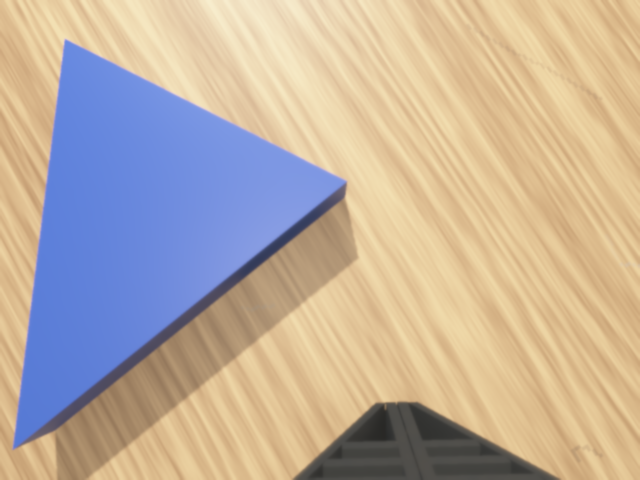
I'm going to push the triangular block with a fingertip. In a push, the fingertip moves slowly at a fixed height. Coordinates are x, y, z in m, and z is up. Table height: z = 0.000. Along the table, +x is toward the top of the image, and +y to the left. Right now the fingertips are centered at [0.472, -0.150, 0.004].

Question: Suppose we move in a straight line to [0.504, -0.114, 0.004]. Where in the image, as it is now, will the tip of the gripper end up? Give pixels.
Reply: [186, 255]

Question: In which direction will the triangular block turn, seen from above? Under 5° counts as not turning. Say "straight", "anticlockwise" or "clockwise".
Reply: straight

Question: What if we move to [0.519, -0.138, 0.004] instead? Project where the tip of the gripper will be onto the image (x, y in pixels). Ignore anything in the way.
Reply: [326, 173]

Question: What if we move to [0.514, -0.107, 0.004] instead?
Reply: [153, 201]

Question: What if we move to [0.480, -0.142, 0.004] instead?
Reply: [350, 394]
